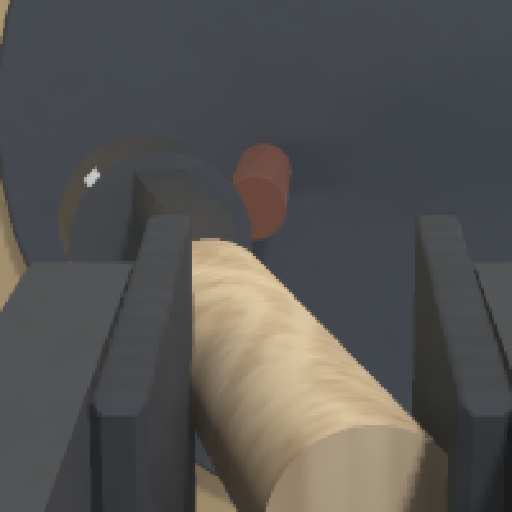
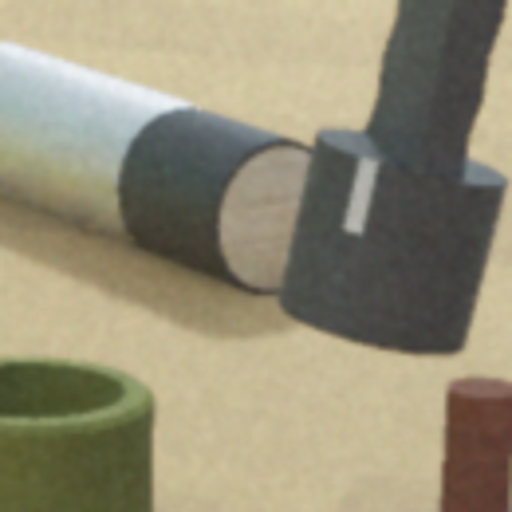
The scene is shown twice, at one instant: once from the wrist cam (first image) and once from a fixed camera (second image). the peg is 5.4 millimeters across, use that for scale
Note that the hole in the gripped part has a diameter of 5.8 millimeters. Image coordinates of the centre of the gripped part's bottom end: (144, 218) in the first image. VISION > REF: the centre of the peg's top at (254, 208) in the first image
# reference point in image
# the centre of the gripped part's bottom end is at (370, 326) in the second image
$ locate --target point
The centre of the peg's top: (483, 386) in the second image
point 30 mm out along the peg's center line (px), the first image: (239, 270)
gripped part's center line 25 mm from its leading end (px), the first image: (183, 273)
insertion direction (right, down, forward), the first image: [0.01, -0.14, 0.99]
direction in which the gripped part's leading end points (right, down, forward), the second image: [-0.23, 0.88, 0.41]
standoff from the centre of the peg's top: 0.0049 m
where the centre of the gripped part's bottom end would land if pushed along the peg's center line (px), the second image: (367, 393)
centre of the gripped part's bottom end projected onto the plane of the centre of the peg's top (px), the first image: (149, 210)

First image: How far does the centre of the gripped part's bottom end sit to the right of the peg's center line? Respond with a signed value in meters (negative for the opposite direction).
-0.0089

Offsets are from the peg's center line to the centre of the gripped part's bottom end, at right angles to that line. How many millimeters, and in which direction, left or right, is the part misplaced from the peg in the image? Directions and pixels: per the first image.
8.9 mm, left

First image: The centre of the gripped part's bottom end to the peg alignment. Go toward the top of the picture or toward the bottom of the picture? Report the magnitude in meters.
0.0002 m up

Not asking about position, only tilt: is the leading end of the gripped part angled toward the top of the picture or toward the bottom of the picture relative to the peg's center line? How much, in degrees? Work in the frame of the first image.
0°

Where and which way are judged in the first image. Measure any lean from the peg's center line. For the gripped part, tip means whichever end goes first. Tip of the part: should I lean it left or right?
Right.

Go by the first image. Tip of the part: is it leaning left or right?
Left.
